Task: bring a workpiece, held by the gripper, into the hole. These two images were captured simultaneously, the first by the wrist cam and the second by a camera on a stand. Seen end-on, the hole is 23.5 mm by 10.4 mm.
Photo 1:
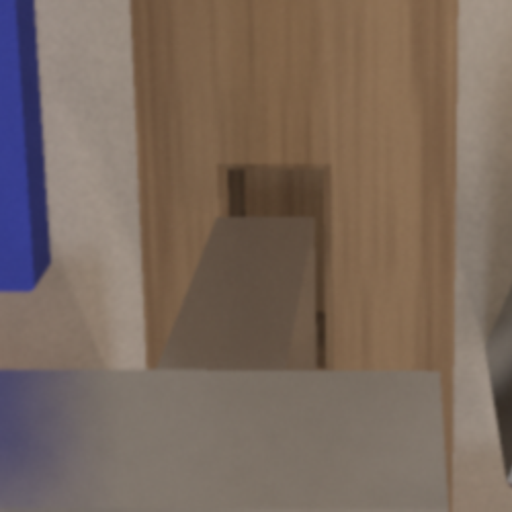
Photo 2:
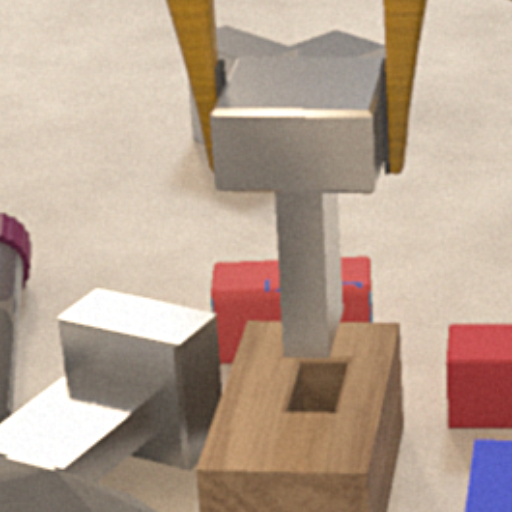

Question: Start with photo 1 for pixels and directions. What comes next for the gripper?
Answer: It's lined up and straight, so slide it straight in.
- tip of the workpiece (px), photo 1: (267, 323)
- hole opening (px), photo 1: (276, 274)
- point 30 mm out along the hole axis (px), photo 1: (245, 416)
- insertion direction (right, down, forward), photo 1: [0.00, -0.21, 0.98]
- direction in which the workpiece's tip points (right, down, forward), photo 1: [0.01, -0.21, 0.98]
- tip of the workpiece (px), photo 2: (313, 333)
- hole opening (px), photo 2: (317, 383)
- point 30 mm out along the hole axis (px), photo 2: (310, 255)
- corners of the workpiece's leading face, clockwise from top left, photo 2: (298, 309), (342, 310), (329, 358), (283, 357)
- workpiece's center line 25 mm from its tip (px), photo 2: (308, 224)
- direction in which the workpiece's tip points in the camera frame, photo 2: [0.04, 0.89, 0.45]
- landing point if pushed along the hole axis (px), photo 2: (316, 383)
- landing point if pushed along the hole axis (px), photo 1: (278, 275)
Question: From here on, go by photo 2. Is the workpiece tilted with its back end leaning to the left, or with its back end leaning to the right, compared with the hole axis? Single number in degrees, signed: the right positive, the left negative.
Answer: +1
